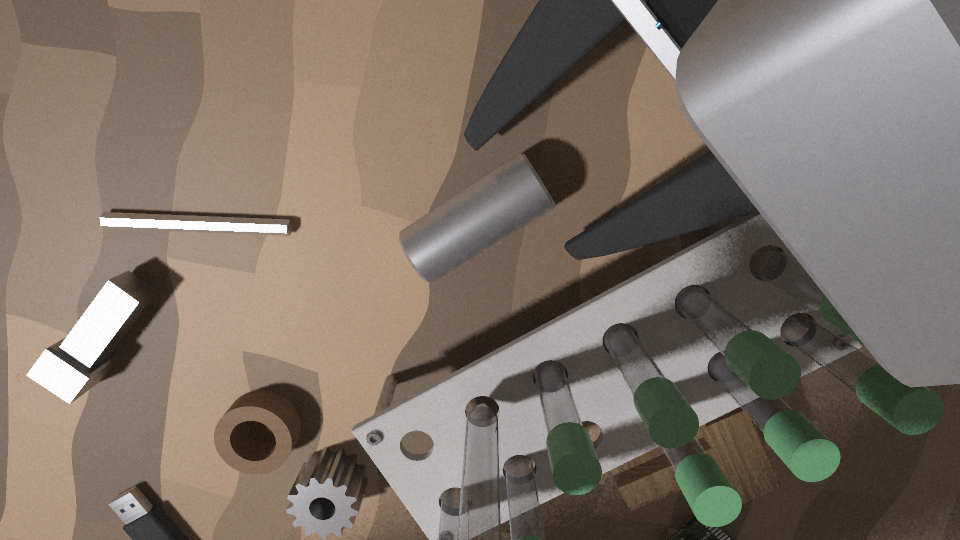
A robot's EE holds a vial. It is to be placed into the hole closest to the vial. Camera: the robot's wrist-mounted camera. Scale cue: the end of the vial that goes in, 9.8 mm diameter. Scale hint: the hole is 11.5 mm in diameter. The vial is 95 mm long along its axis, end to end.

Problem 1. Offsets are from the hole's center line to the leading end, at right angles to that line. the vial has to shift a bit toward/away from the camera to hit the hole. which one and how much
away, 4.3 mm

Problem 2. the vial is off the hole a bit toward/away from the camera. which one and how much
toward, 4.3 mm
